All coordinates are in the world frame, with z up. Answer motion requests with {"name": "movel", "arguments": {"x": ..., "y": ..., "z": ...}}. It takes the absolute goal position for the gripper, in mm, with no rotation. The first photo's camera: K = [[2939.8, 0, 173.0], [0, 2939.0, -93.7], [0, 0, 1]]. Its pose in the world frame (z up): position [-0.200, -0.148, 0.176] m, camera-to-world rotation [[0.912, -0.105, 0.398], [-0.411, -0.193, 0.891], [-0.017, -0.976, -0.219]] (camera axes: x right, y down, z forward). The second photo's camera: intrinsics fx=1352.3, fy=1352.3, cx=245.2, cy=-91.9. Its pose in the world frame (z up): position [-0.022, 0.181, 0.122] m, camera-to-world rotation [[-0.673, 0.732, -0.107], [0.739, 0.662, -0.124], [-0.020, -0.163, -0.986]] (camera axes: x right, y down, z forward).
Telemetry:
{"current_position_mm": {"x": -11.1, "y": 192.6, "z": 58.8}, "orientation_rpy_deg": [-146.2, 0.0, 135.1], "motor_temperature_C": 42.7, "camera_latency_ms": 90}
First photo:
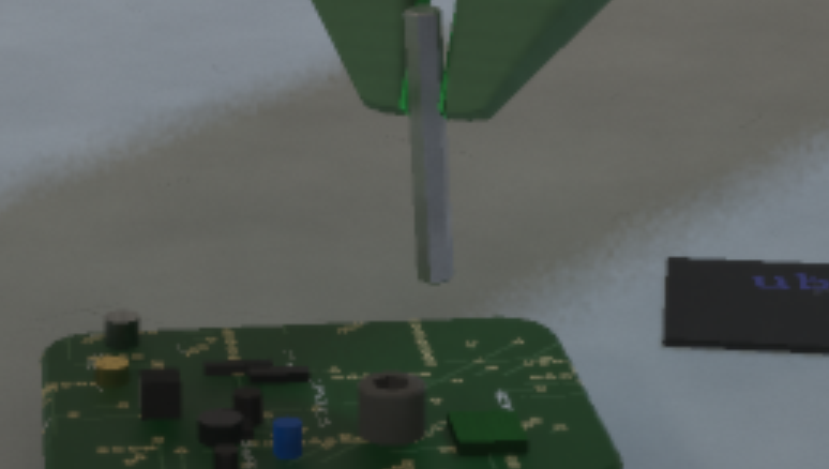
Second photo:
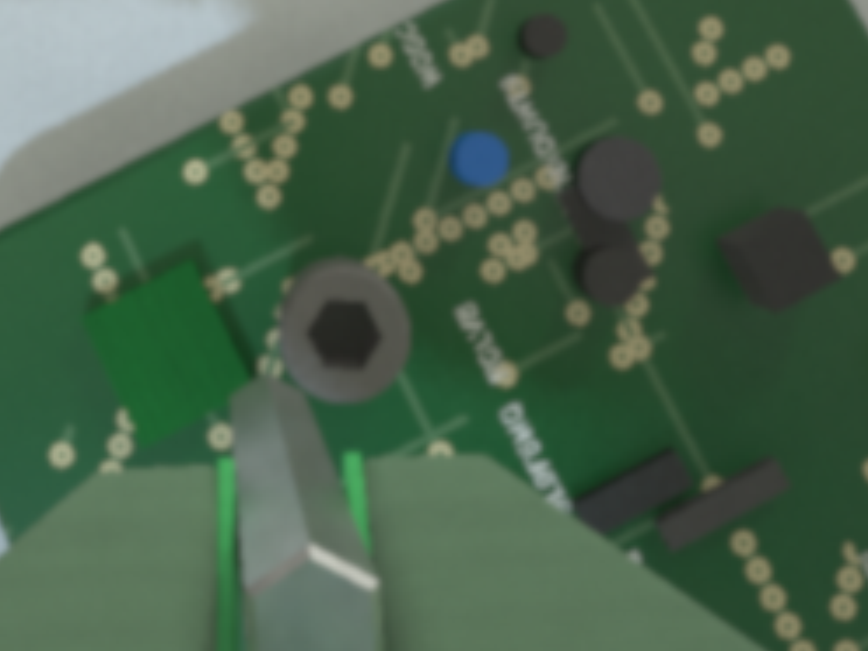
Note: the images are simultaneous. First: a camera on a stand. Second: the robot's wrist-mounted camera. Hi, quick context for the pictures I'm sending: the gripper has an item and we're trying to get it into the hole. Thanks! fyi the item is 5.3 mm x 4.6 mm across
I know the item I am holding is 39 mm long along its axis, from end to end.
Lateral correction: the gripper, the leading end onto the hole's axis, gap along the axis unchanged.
{"name": "movel", "arguments": {"x": -16.8, "y": 194.9, "z": 58.8}}
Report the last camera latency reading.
90 ms
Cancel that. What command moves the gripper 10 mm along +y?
{"name": "movel", "arguments": {"x": -11.1, "y": 202.6, "z": 58.8}}
